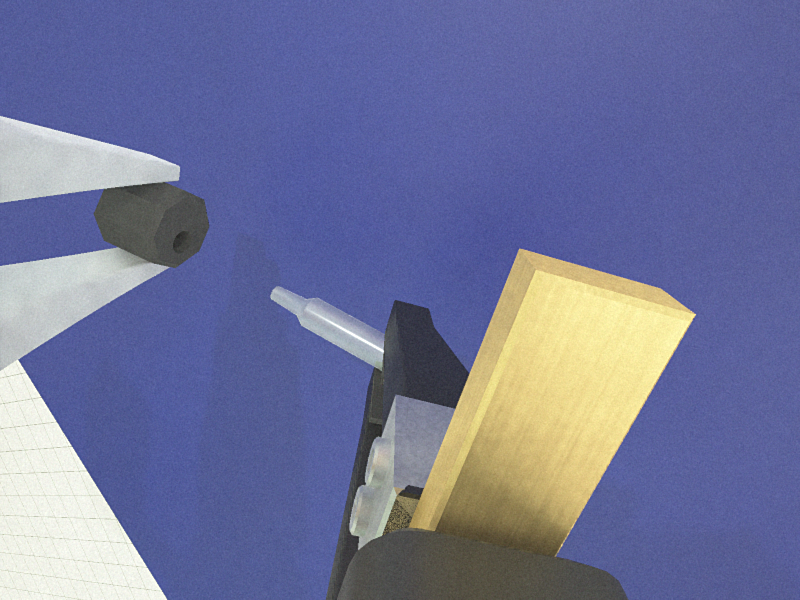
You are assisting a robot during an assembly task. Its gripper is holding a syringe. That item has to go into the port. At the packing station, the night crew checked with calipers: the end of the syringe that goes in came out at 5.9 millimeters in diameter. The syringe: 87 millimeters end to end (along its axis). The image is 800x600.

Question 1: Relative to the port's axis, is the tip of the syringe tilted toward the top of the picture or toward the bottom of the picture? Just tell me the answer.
up

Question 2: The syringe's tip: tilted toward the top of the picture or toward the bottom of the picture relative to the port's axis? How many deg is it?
up, 4°

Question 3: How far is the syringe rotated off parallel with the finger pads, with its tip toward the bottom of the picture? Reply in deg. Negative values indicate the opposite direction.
-4

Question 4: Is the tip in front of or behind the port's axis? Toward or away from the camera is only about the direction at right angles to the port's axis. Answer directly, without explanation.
behind

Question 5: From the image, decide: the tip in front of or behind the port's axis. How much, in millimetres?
behind, 2.9 mm
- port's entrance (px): (182, 242)
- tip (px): (275, 292)
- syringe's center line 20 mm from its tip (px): (328, 322)
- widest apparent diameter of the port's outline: 24 px
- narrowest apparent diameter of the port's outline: 17 px
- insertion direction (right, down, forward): [-0.90, -0.38, 0.23]
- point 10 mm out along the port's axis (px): (207, 253)
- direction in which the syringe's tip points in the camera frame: [-0.87, -0.45, 0.22]
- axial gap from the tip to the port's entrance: 35.9 mm
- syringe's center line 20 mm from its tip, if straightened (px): (330, 317)
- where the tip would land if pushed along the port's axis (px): (184, 251)
